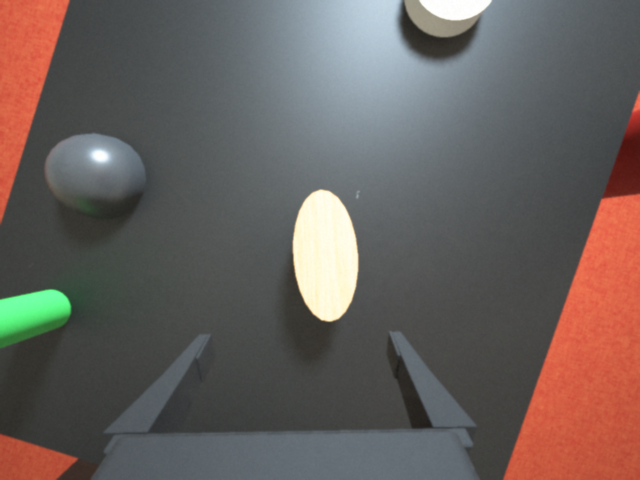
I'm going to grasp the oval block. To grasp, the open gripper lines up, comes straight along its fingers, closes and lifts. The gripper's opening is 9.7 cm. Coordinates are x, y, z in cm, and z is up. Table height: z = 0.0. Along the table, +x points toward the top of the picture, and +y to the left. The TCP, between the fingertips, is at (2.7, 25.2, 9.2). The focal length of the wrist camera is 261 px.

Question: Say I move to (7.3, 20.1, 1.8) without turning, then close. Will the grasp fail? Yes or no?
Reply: Yes

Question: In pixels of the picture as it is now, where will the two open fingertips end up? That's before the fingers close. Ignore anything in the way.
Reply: (309, 252) and (424, 251)

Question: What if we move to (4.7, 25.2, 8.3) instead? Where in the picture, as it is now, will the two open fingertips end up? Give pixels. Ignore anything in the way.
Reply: (219, 305) and (383, 302)

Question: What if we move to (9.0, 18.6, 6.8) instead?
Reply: (330, 232) and (479, 231)

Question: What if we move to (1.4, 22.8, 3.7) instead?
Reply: (273, 330) and (399, 329)

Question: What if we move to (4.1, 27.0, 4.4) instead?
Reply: (214, 298) and (346, 297)

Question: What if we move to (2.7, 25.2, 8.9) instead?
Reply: (216, 342) and (385, 339)

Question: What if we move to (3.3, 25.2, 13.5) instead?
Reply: (170, 374) and (416, 371)

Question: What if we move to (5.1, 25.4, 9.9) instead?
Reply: (204, 306) and (387, 303)

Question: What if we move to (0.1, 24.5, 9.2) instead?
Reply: (228, 390) and (400, 387)
